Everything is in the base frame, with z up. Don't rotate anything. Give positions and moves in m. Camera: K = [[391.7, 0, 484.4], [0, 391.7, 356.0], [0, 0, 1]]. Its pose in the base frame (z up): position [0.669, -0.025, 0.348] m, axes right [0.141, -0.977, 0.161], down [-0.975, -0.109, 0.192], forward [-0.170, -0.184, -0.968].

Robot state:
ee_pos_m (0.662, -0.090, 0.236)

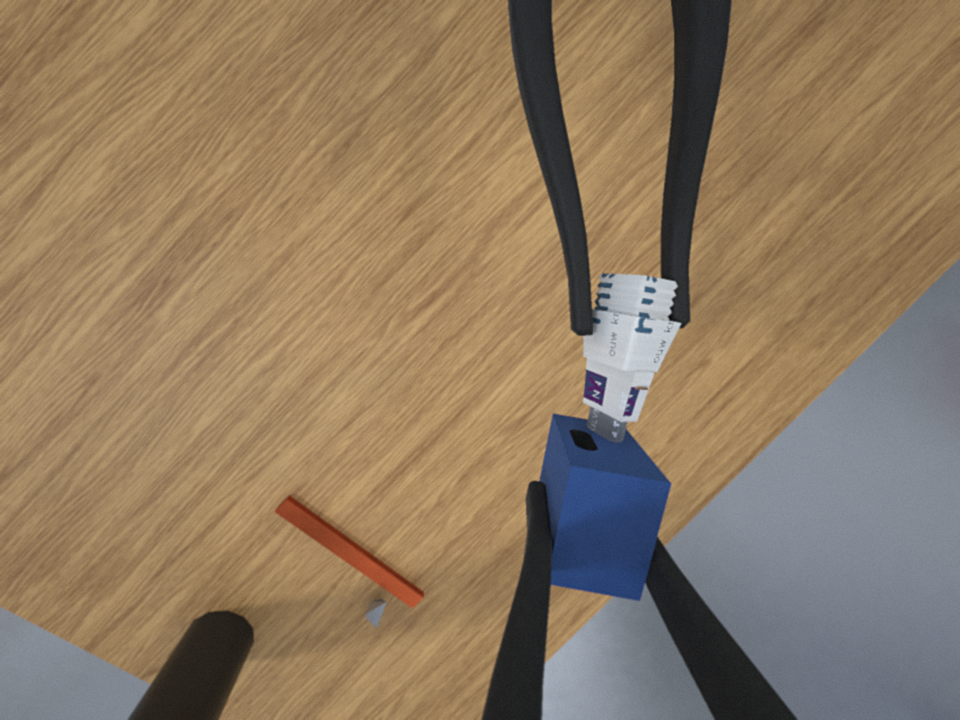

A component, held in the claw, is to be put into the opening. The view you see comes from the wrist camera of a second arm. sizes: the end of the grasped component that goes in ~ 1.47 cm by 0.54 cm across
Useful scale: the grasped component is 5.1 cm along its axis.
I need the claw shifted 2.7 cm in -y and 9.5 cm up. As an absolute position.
(0.662, -0.117, 0.331)
